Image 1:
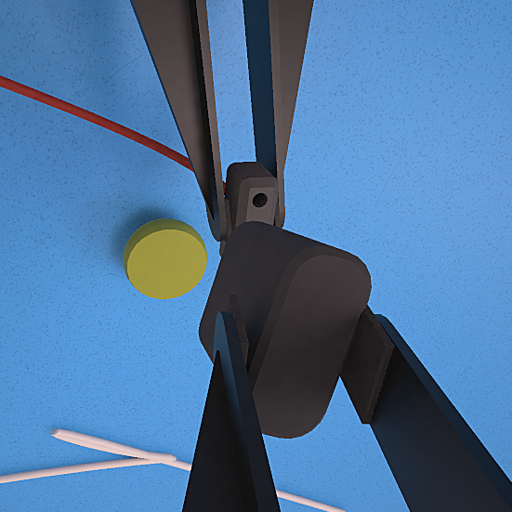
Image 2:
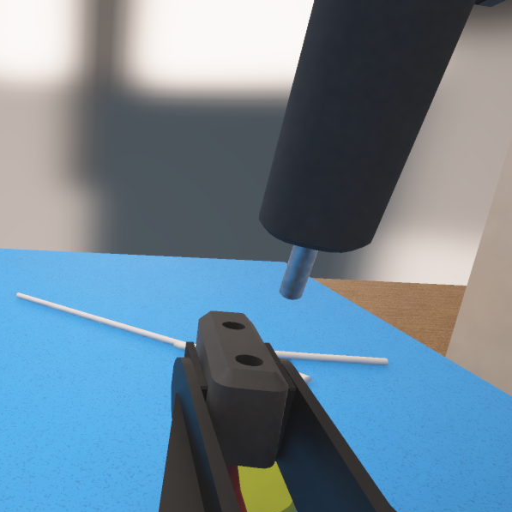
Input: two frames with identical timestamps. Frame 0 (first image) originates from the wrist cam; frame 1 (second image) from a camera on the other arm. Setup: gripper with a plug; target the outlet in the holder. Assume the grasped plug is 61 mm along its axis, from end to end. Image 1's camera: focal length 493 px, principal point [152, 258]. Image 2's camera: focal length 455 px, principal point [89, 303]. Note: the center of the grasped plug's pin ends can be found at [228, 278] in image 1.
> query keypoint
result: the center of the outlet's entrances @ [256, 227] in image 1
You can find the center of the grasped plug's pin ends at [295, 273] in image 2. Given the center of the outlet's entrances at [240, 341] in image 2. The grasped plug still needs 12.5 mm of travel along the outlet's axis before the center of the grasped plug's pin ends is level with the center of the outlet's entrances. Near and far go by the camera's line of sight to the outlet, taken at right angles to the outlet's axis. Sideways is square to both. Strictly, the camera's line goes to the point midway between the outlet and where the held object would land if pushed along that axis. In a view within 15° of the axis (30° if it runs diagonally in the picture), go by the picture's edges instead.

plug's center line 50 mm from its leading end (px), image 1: [286, 329]
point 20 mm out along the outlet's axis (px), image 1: [278, 256]
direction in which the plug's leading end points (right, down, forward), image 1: [-0.10, -0.19, 0.98]
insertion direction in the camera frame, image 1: [-0.14, -0.49, 0.86]
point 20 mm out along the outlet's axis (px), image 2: [254, 244]
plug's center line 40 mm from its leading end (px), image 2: [364, 68]
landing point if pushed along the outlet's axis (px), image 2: [286, 327]
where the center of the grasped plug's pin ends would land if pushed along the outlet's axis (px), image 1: [218, 259]

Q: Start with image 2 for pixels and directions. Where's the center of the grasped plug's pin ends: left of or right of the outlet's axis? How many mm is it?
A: right, 8.6 mm

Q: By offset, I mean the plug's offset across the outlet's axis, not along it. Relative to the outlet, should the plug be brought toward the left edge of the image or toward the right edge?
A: It should be brought toward the left edge.

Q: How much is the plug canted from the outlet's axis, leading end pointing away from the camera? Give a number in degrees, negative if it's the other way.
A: 17

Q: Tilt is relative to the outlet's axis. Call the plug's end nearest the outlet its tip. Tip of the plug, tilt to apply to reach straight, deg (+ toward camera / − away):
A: 17°

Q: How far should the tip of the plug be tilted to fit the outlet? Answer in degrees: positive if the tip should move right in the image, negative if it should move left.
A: +6°

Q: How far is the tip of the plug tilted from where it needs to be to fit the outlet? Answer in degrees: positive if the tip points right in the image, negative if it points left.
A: -6°

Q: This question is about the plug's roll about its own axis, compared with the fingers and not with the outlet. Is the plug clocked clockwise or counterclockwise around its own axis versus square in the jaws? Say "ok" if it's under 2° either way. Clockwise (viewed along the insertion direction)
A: clockwise

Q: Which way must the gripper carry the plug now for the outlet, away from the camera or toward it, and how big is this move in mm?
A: Toward the camera, 14.0 mm.

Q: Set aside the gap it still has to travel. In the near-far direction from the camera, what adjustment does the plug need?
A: Move it nearer the camera.

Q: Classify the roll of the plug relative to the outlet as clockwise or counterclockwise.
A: clockwise

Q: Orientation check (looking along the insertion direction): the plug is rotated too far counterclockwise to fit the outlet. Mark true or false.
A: False

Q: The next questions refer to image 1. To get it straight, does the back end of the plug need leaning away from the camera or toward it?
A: Away from the camera

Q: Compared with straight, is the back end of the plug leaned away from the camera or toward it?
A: Toward the camera

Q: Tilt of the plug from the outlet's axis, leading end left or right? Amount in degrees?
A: left, 8°

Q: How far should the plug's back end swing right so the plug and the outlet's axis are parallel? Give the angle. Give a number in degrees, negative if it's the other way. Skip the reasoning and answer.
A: -8
